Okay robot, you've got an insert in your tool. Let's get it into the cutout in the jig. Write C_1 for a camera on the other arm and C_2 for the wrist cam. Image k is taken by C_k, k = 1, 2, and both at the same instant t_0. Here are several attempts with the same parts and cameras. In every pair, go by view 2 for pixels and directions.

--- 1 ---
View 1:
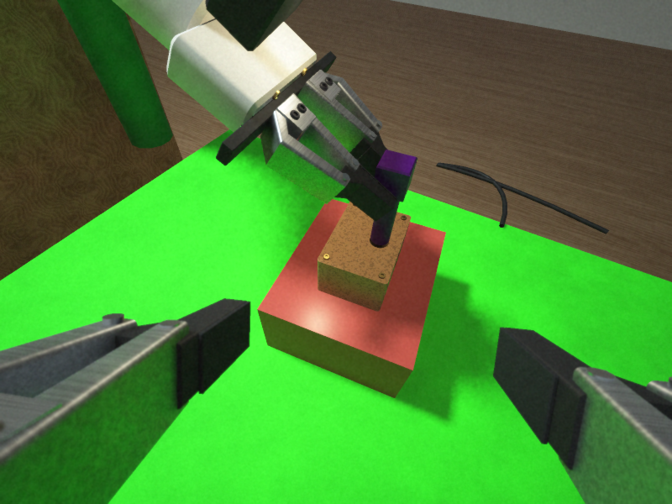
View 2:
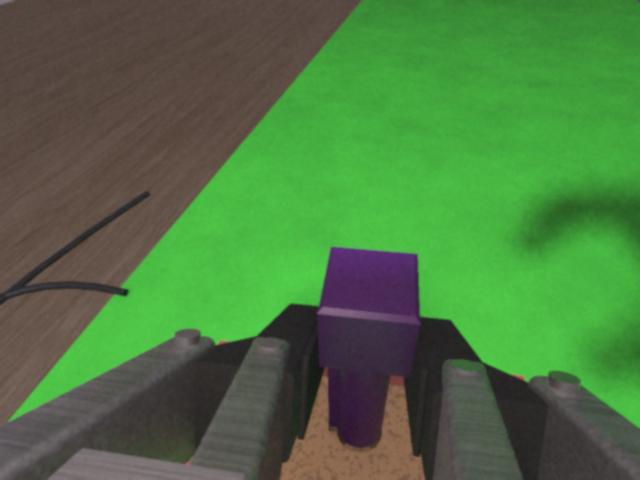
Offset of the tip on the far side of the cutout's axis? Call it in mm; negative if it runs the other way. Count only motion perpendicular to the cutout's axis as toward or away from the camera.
0

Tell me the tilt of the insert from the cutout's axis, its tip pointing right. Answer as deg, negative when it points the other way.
0.0

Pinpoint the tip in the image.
(359, 425)

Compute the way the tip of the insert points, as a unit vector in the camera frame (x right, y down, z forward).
[0.02, 0.75, 0.66]

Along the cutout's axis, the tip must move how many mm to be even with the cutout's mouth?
2 mm

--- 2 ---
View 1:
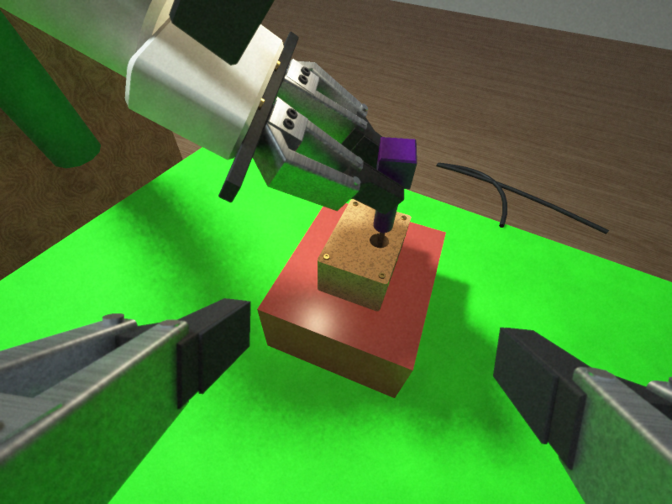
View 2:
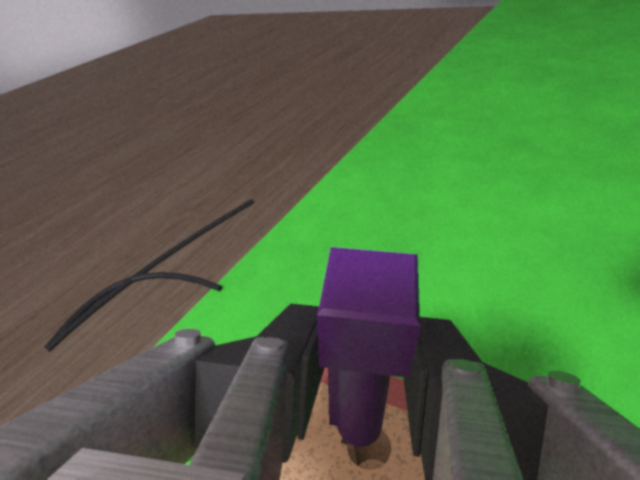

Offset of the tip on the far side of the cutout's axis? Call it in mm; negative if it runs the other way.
+1

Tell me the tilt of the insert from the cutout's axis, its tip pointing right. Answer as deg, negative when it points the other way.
-6.0

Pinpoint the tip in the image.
(359, 424)

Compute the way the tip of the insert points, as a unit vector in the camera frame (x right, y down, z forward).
[0.03, 0.75, 0.66]

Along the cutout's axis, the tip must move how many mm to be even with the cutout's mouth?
14 mm

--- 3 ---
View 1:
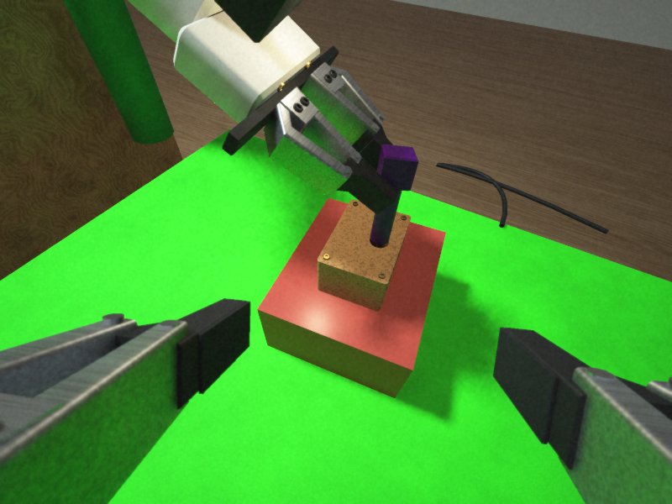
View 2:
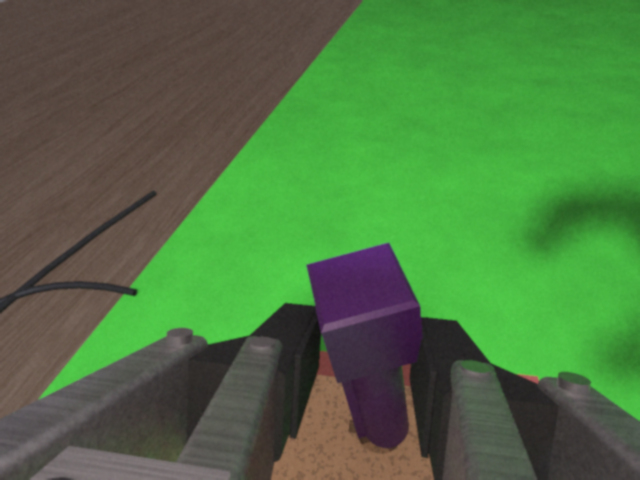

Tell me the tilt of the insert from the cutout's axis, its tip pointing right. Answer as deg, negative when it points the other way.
+9.4

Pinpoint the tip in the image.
(386, 425)

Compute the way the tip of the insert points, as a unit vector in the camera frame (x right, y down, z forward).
[0.19, 0.74, 0.64]

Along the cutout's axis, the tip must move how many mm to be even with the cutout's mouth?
4 mm

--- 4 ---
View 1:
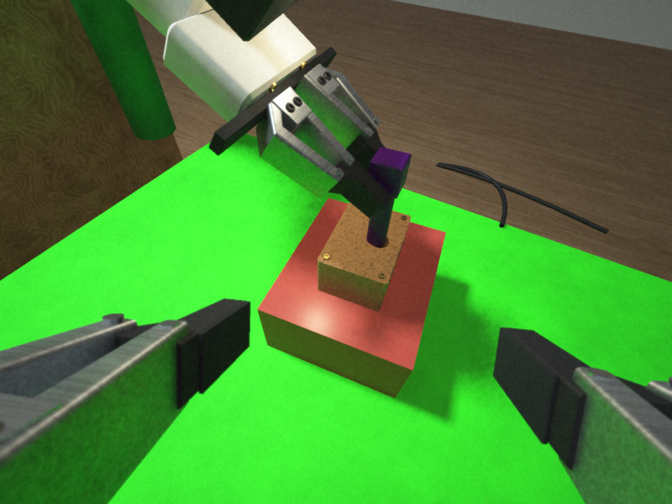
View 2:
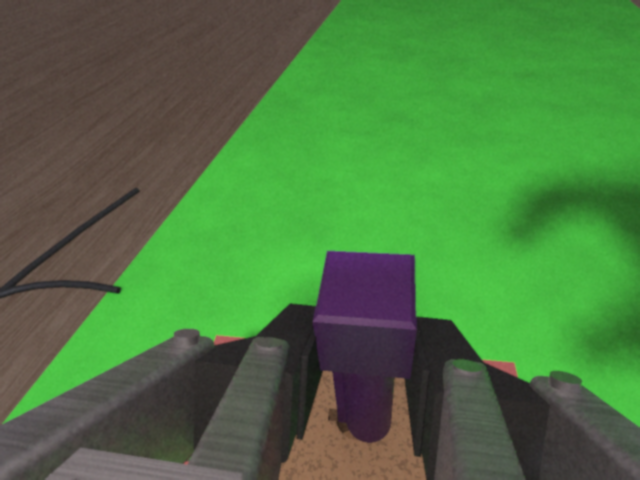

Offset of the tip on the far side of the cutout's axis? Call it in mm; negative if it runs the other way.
-2

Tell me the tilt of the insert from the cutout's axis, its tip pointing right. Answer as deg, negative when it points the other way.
+3.4

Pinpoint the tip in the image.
(368, 420)

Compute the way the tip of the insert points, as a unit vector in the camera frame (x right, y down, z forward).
[0.08, 0.73, 0.68]

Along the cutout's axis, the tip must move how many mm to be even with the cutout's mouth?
3 mm
